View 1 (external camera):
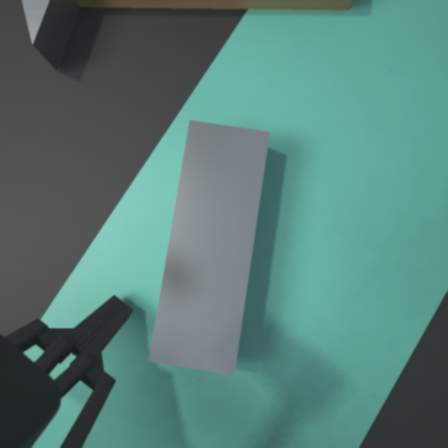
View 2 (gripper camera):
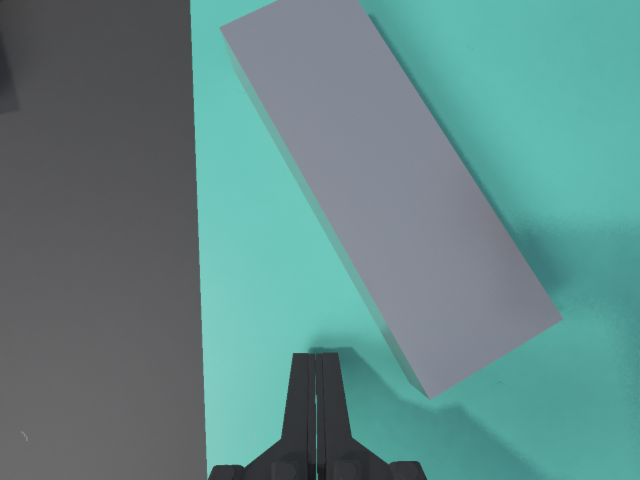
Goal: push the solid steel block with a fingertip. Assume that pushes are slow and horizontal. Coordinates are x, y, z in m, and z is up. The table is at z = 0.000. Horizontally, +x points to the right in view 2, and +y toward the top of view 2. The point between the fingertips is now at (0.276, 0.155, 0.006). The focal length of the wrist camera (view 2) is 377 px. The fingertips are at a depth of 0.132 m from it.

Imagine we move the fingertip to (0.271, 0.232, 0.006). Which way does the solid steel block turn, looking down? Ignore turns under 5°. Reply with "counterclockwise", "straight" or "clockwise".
clockwise

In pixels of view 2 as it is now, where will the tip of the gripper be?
(303, 154)
